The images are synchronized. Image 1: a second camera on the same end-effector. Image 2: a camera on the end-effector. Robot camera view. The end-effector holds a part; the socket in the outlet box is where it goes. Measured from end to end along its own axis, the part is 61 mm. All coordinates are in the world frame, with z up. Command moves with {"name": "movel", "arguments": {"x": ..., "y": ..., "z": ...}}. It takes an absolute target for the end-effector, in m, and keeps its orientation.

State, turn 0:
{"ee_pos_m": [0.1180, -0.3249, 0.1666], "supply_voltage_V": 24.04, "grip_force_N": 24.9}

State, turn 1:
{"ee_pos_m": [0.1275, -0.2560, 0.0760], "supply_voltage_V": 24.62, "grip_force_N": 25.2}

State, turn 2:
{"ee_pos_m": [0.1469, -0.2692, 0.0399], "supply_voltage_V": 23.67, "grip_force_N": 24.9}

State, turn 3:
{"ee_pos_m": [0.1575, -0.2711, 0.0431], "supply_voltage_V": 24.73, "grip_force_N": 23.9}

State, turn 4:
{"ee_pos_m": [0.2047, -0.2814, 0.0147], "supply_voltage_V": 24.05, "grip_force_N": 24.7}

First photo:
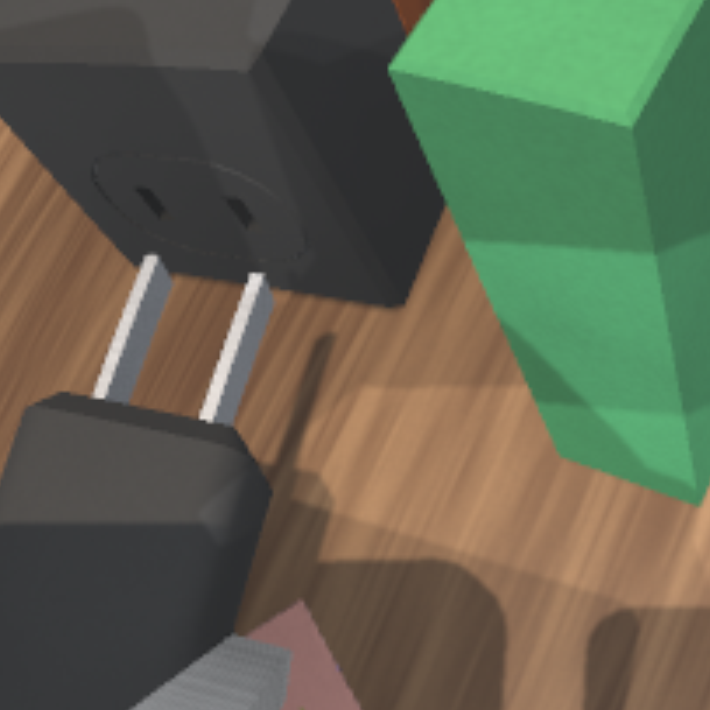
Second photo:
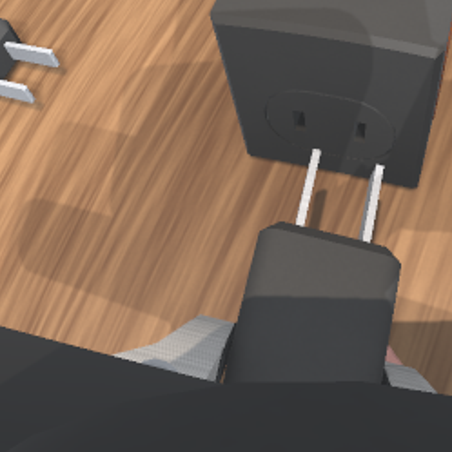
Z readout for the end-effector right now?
0.0147

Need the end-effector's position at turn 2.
[0.1469, -0.2692, 0.0399]
